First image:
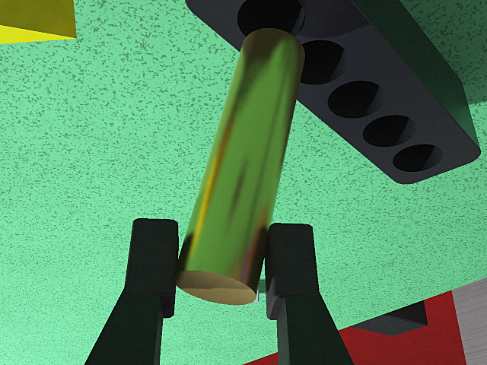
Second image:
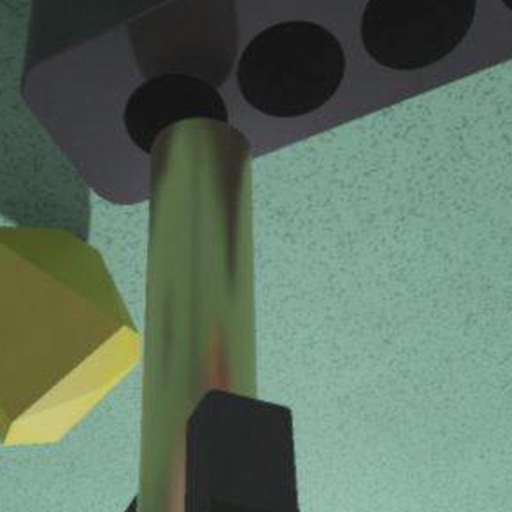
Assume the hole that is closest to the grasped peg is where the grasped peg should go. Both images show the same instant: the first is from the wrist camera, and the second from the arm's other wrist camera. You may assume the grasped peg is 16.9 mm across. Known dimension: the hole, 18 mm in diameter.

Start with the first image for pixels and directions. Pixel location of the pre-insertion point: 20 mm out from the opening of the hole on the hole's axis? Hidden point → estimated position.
[271, 75]
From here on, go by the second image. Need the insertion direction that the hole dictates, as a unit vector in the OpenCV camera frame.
[-0.07, -0.84, 0.54]
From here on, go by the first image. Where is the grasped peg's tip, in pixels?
[273, 53]
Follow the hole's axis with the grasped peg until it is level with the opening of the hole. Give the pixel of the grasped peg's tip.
[272, 31]
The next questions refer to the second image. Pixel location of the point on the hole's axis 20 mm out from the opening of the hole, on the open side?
[179, 200]
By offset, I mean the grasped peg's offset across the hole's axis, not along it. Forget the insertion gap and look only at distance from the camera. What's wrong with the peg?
Too far from the camera.
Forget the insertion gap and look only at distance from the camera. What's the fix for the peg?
Move it toward the camera.
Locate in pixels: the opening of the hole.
[176, 119]
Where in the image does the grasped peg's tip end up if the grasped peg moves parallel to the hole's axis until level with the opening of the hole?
[199, 121]
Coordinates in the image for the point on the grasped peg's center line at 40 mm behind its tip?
[200, 369]
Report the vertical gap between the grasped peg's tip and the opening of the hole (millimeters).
8 mm
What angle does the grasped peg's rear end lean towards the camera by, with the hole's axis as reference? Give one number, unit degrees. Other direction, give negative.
-10
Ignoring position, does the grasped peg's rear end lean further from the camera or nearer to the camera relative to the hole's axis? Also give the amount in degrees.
Further, 10°
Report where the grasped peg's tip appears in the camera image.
[201, 154]
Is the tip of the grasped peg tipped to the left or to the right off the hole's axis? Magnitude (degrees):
Right, 3°
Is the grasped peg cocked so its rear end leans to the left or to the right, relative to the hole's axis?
Left
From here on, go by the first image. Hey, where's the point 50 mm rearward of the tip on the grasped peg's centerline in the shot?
[232, 217]
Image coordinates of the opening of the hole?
[271, 19]
